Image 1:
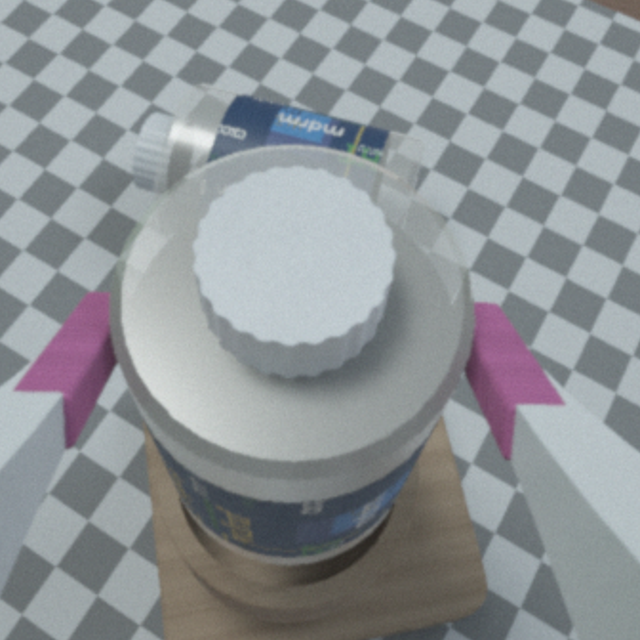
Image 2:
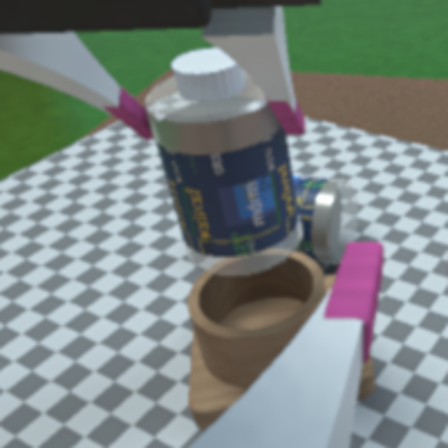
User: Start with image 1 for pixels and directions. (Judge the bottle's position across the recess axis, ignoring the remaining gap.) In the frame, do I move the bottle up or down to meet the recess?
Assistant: up
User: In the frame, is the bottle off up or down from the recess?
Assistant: down
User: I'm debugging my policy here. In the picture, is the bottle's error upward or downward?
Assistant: Downward
